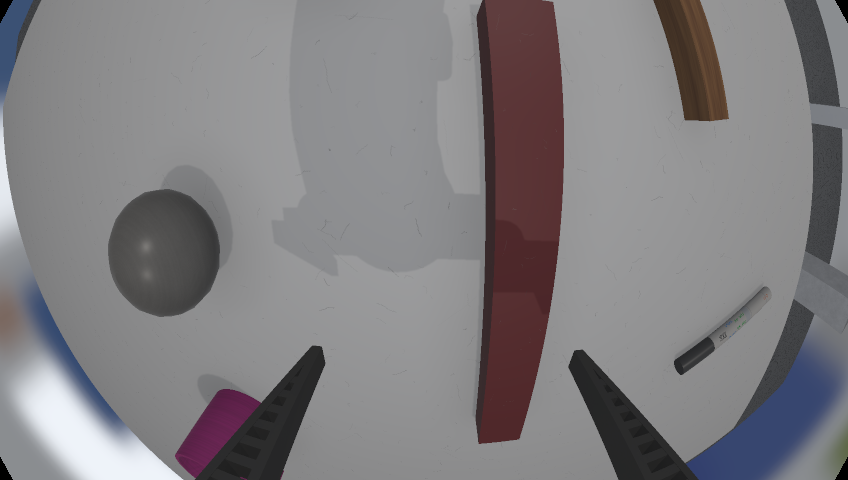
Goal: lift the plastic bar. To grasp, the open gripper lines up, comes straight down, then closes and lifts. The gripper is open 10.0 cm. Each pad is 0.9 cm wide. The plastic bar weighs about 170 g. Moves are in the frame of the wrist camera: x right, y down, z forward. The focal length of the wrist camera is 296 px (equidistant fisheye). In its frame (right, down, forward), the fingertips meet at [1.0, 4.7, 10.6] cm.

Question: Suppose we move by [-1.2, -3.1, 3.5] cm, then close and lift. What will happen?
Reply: A finger hits the plastic bar on the way in.

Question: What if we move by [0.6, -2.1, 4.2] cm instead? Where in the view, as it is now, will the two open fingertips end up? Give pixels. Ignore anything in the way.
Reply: [358, 287] and [547, 292]

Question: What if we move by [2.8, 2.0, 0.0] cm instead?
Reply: [395, 402] and [616, 388]
